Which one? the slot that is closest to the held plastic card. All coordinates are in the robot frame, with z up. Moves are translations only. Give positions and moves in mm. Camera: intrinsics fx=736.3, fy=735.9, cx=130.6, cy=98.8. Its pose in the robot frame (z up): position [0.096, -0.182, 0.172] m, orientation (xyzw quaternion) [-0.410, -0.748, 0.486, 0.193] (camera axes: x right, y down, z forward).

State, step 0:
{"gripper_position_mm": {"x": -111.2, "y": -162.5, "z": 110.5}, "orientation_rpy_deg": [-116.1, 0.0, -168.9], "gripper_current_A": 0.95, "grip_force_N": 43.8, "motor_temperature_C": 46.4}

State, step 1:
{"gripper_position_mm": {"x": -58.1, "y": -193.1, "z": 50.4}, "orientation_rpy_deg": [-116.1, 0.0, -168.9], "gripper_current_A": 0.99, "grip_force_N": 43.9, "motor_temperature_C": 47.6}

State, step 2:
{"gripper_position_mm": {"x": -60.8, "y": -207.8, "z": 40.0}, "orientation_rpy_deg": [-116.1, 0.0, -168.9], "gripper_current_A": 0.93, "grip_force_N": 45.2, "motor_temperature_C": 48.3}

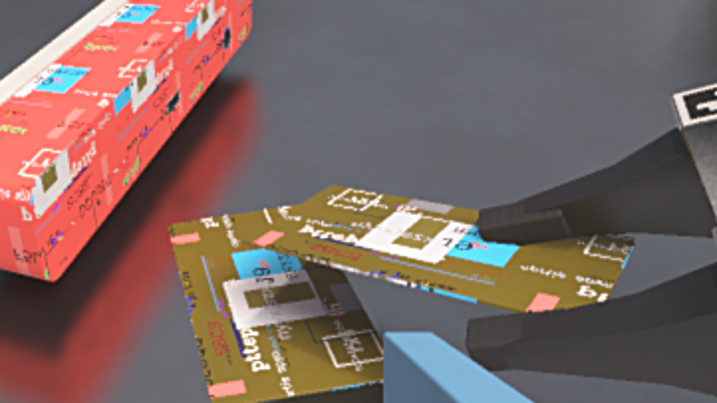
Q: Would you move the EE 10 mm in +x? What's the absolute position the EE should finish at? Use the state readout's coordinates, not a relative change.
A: {"x": -50.8, "y": -207.8, "z": 40.0}

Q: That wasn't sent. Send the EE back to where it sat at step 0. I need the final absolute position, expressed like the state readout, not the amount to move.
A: {"x": -111.2, "y": -162.5, "z": 110.5}

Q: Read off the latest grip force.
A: 45.2 N
